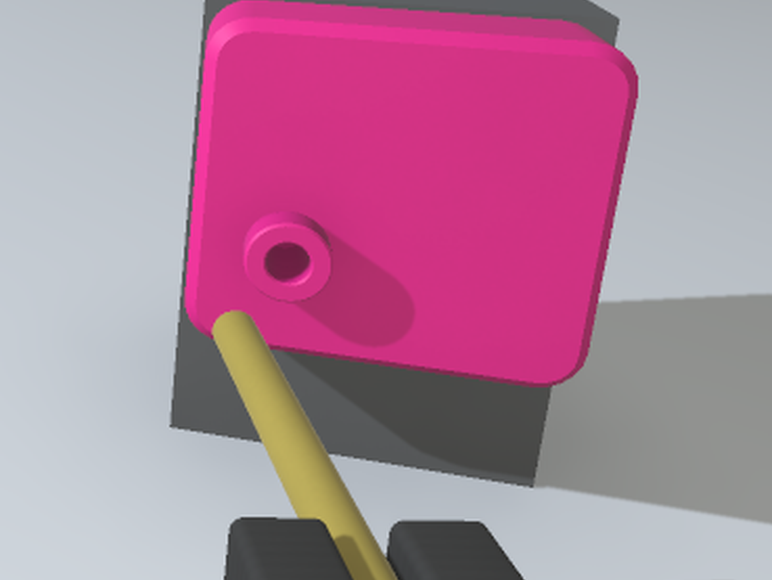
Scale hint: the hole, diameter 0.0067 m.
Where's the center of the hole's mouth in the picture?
(288, 264)

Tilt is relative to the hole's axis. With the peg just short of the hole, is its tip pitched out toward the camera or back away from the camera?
Out toward the camera

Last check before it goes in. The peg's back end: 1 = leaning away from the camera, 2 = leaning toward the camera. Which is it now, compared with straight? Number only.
1

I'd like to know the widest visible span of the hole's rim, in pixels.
46

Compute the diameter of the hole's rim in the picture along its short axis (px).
40

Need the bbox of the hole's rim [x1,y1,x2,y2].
[265, 244, 311, 284]

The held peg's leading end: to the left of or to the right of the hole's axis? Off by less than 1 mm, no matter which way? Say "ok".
left

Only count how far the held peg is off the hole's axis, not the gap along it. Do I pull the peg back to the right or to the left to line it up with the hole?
right

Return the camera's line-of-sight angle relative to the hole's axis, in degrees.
25

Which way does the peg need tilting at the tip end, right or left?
Right

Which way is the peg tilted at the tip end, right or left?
Left

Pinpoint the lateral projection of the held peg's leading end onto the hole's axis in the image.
(296, 336)

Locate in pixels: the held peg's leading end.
(234, 330)

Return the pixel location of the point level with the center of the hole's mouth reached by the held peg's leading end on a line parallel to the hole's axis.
(233, 259)
